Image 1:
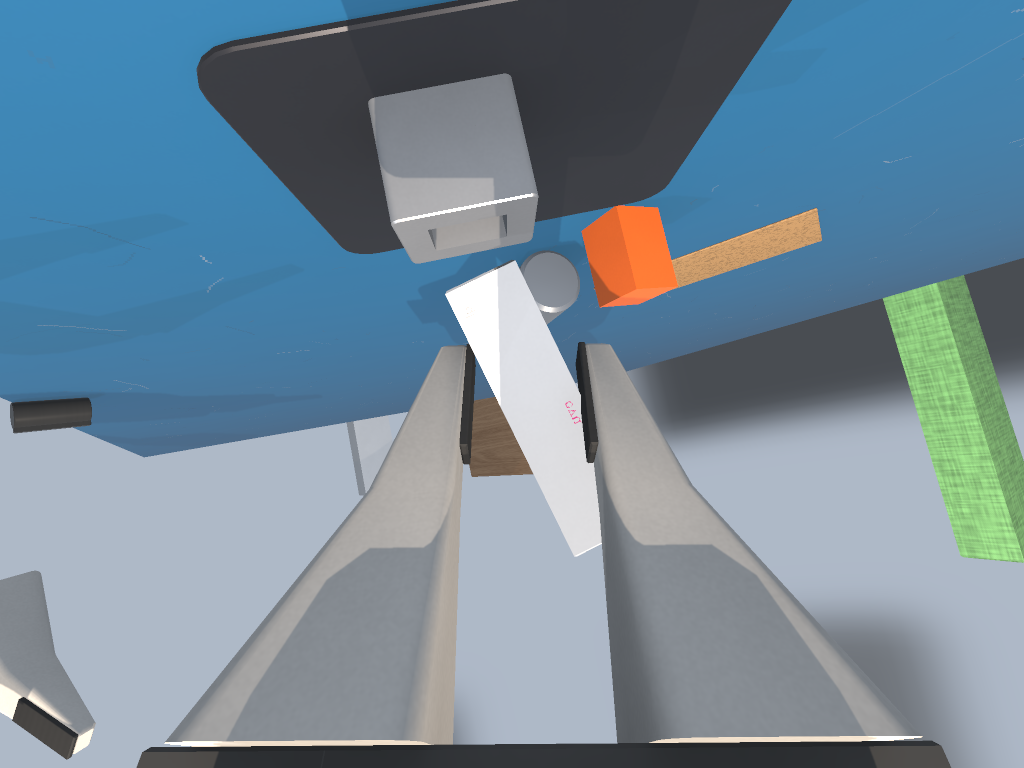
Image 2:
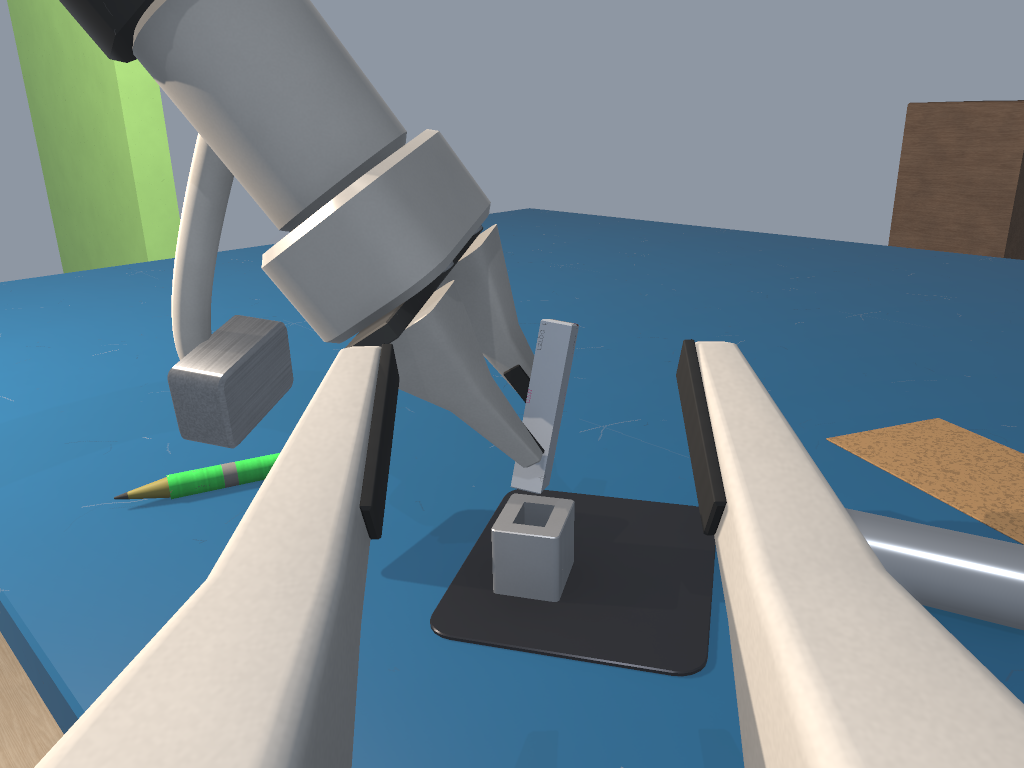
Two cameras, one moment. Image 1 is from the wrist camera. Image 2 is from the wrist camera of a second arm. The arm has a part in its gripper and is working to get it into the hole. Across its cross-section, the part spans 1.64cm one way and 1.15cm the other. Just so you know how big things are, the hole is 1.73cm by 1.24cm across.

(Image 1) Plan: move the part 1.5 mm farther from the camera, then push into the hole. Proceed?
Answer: No. Swing the part's rear end 14.3° left and 7.9° closer to the camera, pivoting on its tip. Then make that move, and guide it straight in.
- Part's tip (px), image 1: (479, 279)
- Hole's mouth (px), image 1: (469, 233)
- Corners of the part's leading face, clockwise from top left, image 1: (446, 291), (511, 259), (509, 268), (450, 297)
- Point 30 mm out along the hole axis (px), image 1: (496, 362)
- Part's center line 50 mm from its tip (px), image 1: (578, 480)
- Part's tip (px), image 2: (530, 486)
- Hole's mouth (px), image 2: (534, 514)
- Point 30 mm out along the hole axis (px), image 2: (533, 441)
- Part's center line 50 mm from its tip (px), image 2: (554, 356)
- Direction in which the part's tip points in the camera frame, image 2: [-0.18, 0.98, 0.13]
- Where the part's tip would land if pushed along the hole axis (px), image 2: (530, 513)
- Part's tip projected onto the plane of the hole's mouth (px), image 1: (469, 230)
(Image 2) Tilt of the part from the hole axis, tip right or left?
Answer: Left
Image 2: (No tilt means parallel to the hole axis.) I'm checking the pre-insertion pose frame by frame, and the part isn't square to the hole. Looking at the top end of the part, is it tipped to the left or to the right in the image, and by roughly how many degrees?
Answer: To the right, about 10.9°
